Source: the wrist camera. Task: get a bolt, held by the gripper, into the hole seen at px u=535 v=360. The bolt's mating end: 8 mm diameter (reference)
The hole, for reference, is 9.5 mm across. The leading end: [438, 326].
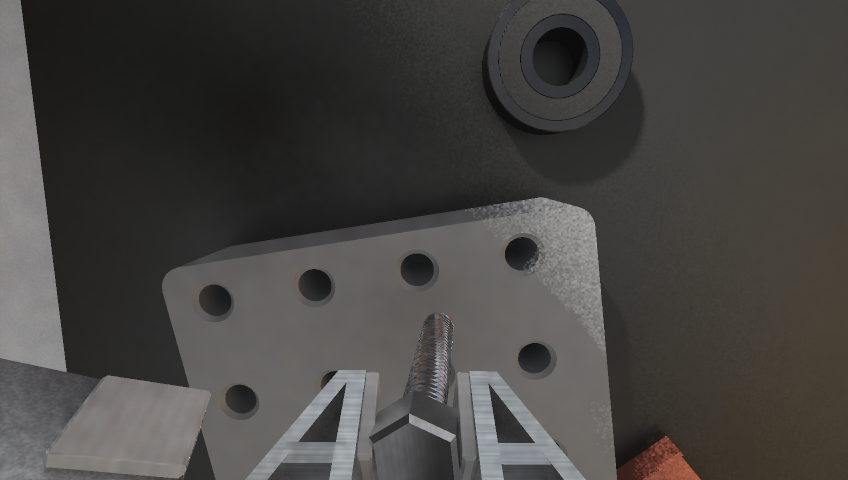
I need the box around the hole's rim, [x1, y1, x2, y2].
[519, 344, 552, 375]
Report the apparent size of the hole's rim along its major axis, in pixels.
33 px
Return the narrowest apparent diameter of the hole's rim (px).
30 px
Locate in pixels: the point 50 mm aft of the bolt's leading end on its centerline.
[413, 462]
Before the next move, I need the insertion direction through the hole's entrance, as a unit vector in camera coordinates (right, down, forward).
[0.02, -0.18, 0.98]
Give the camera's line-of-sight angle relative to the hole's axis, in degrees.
29°
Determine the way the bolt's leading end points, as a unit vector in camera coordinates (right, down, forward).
[0.11, -0.19, 0.97]
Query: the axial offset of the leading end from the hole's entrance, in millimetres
11 mm
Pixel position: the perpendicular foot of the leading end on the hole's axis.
[545, 378]
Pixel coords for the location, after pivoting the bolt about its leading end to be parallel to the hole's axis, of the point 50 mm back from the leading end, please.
[445, 460]
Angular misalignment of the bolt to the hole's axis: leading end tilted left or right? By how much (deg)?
Right, 5°
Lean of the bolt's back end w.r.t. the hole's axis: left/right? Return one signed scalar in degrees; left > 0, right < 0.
5
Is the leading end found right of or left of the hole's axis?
Left
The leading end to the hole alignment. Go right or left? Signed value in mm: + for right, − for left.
22
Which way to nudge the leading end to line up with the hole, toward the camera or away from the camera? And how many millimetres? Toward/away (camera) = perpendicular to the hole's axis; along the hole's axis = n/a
Away, 23 mm
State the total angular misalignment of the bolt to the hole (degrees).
5°
